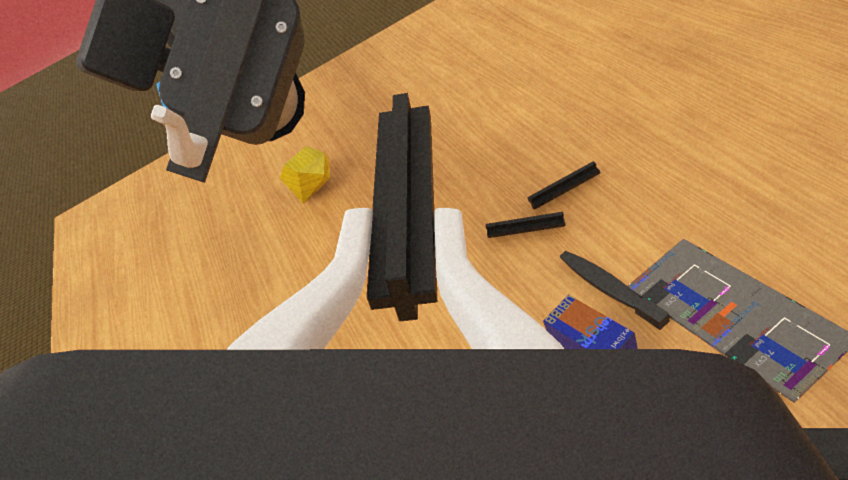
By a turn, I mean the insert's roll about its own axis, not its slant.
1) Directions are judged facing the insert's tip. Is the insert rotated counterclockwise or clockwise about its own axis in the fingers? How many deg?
Clockwise, 9.6°

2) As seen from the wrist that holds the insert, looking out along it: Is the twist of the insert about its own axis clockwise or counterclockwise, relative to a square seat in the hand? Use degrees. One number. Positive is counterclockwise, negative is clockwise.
9.6

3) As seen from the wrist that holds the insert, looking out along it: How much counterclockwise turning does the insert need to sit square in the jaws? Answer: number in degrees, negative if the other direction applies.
-9.6
